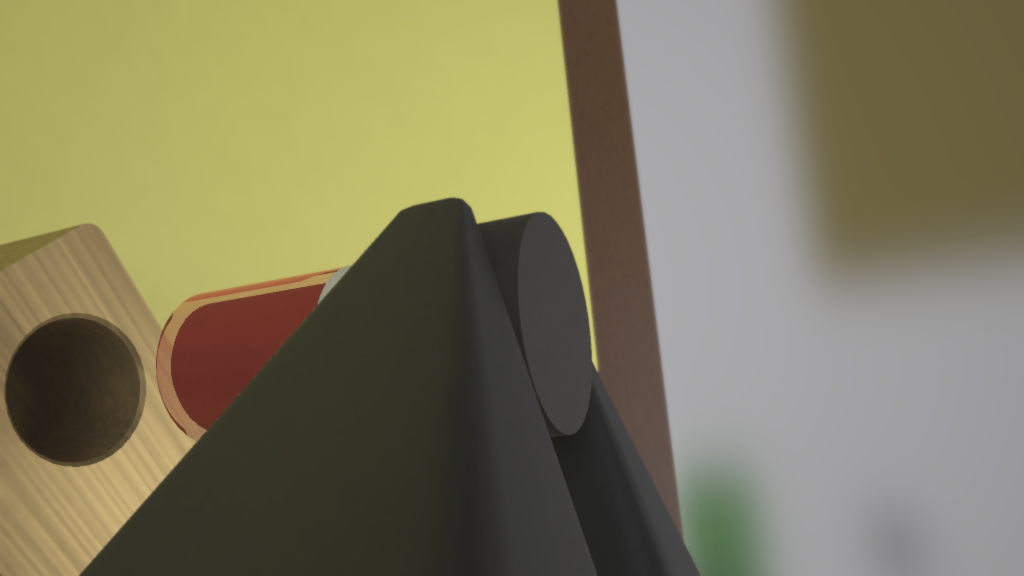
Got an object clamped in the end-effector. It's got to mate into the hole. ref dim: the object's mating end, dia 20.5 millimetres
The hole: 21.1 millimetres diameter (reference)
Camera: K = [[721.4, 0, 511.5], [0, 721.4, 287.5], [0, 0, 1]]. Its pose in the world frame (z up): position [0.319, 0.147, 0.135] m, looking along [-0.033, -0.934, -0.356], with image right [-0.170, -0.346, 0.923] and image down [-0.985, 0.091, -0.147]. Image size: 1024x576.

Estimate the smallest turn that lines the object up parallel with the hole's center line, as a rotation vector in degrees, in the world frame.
[0, 0, 0]
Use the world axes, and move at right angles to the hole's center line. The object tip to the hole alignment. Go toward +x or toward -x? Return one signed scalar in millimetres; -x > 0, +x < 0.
0
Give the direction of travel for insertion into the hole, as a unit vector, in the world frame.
[0.00, 0.00, -1.00]
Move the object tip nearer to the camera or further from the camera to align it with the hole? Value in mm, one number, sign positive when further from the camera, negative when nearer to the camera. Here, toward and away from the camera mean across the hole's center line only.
0
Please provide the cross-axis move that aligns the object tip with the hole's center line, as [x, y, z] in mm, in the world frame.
[-0.2, 0.1, 0.0]
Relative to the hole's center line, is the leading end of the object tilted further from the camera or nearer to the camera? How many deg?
0 deg
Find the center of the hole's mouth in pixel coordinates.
(82, 388)
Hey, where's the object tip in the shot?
(213, 368)
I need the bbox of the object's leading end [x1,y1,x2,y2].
[156, 301, 260, 438]
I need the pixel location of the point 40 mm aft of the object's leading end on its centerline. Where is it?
(484, 331)
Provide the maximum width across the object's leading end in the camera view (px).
137 px
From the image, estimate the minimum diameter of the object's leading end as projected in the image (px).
103 px
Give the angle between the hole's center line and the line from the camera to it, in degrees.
38 deg
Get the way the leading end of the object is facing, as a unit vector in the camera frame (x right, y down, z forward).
[-0.92, 0.14, 0.35]
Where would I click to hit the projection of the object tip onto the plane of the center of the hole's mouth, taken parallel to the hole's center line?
(82, 386)
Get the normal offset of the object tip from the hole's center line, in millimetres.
0 mm
